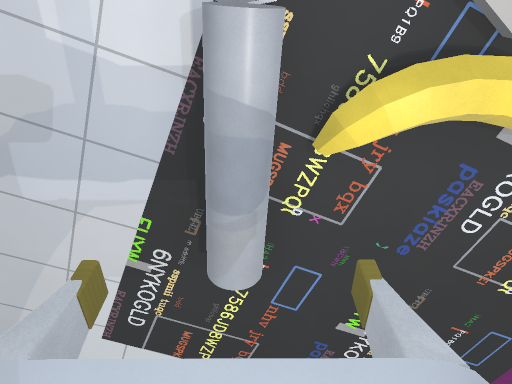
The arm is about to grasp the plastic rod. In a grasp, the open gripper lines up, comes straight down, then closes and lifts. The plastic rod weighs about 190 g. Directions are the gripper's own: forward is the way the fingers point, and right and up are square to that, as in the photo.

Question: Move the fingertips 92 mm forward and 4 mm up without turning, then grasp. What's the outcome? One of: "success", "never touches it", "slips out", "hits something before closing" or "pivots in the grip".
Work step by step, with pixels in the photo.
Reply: Open fingertips: [159, 162] and [317, 162]
Their height above the table: 17 mm
Way in: clear.
The fingers overlap it by 23 mm from their tips.
Width at the pads: 40 mm
Once gripped, the pads press on it head-on.
Weight: about 190 g
Center of mass: [238, 164], 1 mm horizontally from the middle of where it's gripped
The pads can hold that.
Answer: success

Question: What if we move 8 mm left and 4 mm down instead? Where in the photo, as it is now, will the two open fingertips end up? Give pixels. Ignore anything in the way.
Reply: [85, 284] and [331, 284]

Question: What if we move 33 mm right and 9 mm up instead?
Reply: [187, 259] and [445, 258]
